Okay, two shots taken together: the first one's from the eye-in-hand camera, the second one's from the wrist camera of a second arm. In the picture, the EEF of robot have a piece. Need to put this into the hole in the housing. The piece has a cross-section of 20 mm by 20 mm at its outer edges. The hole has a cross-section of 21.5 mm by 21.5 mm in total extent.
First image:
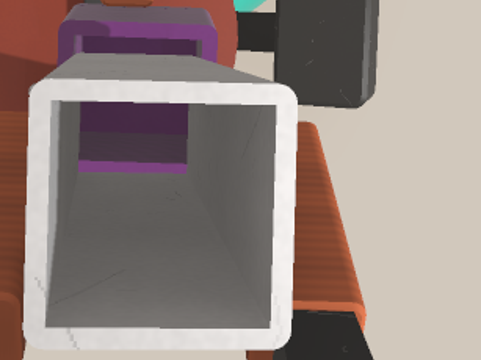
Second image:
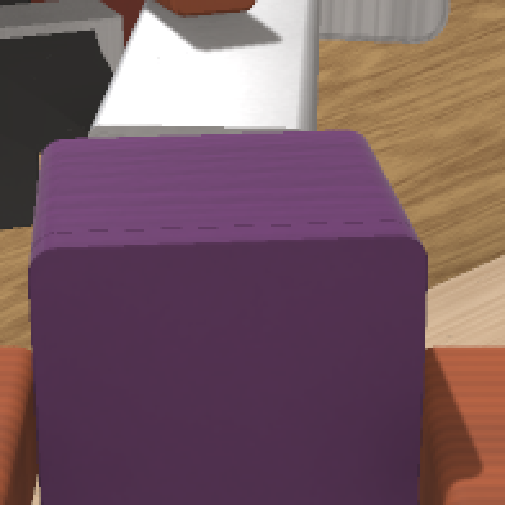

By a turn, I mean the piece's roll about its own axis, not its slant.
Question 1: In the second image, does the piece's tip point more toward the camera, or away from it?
Toward

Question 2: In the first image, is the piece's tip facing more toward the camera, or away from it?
Away
